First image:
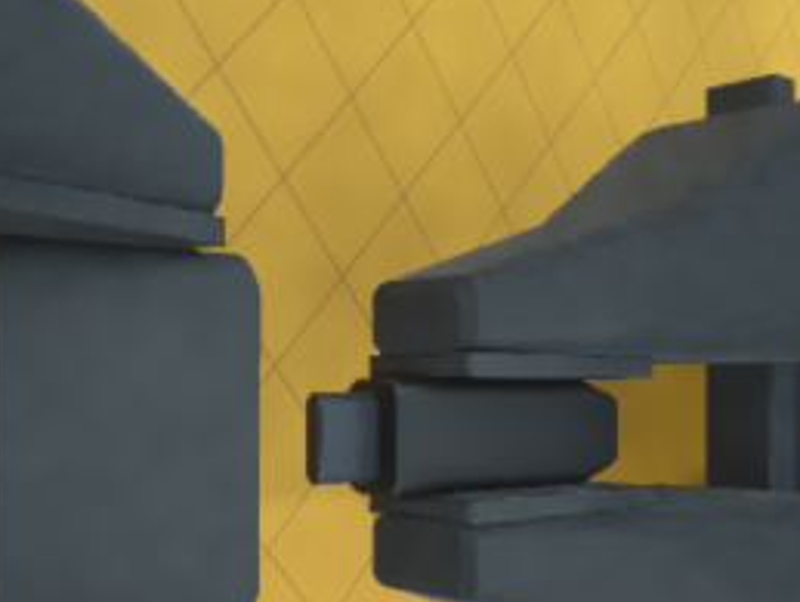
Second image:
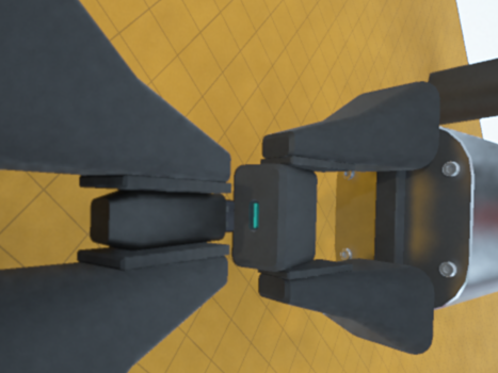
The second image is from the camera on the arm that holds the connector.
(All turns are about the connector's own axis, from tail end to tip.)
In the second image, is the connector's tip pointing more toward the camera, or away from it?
Away

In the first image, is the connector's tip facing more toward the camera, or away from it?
Toward
